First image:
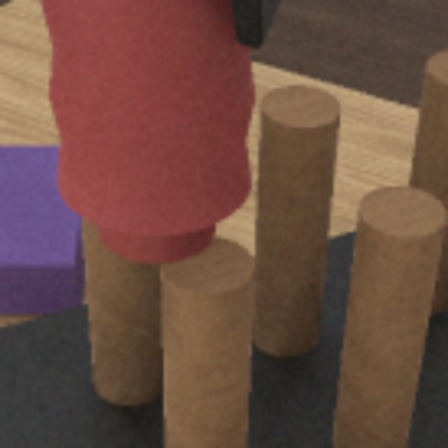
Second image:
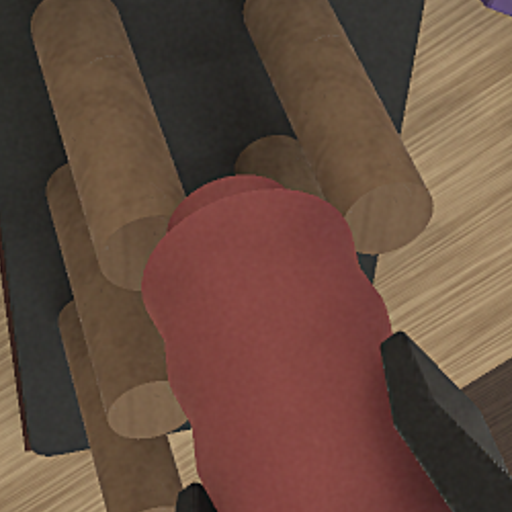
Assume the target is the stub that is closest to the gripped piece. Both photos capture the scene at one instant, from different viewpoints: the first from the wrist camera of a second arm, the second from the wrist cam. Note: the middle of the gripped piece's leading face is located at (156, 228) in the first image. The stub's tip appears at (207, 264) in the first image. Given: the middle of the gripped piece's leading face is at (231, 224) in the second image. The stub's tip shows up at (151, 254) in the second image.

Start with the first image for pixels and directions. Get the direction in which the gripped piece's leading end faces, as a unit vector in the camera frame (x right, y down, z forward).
[-0.06, 0.68, 0.74]
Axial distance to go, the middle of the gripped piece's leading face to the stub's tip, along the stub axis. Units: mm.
0 mm
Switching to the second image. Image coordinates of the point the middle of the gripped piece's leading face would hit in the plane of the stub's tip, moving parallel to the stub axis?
(231, 224)
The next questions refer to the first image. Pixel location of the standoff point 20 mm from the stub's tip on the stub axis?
(208, 163)
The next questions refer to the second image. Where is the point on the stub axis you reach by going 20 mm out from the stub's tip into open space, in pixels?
(182, 348)
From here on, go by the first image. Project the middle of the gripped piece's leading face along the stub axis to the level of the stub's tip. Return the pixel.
(156, 229)
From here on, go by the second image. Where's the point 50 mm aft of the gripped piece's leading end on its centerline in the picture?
(330, 477)
